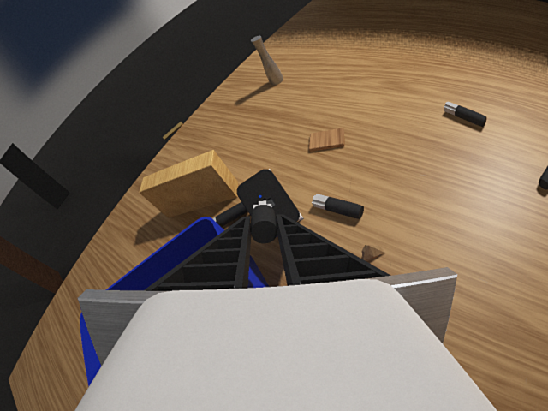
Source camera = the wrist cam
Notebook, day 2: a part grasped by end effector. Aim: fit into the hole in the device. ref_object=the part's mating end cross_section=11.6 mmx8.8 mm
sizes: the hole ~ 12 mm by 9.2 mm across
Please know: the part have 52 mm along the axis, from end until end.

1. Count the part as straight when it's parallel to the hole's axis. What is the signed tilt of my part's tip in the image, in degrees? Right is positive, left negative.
-6°

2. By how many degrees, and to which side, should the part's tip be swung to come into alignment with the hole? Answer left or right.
6 degrees, right

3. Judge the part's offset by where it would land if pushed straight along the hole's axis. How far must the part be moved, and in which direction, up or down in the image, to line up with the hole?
5 mm up

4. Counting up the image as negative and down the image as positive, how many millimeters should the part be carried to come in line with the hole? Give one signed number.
-5 mm

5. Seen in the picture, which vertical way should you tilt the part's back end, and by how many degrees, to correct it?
Up, 15°

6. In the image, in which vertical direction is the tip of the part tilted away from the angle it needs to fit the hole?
Up

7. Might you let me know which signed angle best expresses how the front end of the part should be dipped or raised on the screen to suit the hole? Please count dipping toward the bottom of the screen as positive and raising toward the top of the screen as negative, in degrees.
+15°

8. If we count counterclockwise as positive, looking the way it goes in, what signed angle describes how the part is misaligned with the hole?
-31°

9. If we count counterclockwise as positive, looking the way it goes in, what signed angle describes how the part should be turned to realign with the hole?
31°

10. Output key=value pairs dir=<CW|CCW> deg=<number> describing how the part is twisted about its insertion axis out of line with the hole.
dir=CW deg=31
